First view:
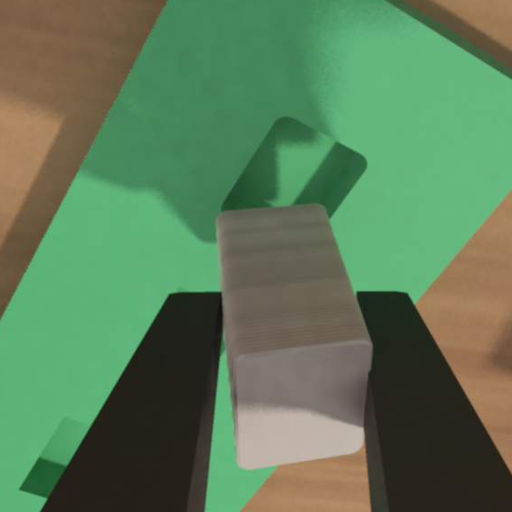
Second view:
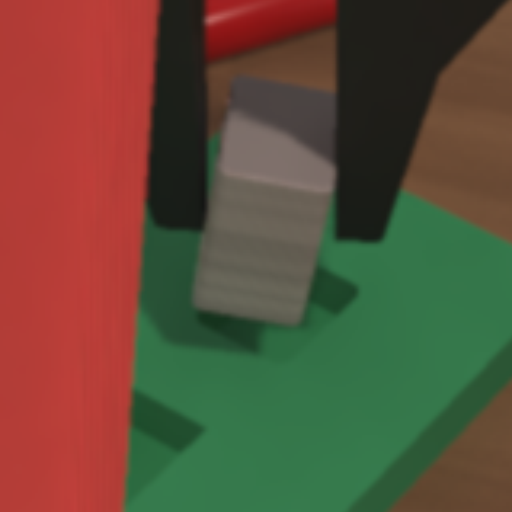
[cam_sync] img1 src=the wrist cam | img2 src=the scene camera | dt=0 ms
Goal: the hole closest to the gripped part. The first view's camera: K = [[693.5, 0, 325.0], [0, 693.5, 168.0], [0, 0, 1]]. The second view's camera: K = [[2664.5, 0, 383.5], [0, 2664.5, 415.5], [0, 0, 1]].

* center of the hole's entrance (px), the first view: [293, 187]
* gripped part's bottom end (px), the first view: [271, 260]
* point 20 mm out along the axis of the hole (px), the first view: [298, 267]
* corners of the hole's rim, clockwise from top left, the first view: [281, 111], [372, 160], [304, 254], [216, 213]
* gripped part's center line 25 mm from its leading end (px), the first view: [301, 403]
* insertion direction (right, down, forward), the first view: [-0.07, -0.48, 0.87]
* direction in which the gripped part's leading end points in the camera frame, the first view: [-0.20, -0.52, 0.83]
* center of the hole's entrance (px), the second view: [278, 303]
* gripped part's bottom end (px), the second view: [252, 268]
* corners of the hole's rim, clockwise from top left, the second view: [190, 318], [273, 242], [364, 289], [283, 367]
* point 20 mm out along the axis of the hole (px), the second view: [283, 196]
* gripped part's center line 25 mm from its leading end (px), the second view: [281, 136]
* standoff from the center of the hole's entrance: 11.3 mm
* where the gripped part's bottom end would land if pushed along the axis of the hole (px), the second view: [250, 327]
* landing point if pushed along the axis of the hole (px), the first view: [271, 217]
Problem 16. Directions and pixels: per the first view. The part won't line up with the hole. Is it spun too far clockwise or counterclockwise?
It's spun 31° too far counterclockwise.
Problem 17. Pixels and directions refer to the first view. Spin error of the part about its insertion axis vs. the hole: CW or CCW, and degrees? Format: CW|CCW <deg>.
CCW 31
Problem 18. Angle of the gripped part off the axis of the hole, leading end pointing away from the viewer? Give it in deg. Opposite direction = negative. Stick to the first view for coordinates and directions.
-3
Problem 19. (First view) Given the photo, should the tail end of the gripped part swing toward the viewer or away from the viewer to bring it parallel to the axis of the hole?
toward
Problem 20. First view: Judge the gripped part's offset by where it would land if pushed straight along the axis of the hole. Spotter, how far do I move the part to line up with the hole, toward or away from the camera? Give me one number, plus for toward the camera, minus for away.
+5.2 mm
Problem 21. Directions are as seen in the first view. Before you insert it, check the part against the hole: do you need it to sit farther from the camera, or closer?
Closer
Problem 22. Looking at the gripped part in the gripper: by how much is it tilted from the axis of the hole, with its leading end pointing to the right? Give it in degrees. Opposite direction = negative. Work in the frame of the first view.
-7
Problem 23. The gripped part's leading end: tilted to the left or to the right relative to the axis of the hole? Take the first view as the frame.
left
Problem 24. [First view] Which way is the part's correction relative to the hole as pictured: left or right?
Right
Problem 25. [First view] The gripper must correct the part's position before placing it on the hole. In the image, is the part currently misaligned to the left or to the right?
To the left
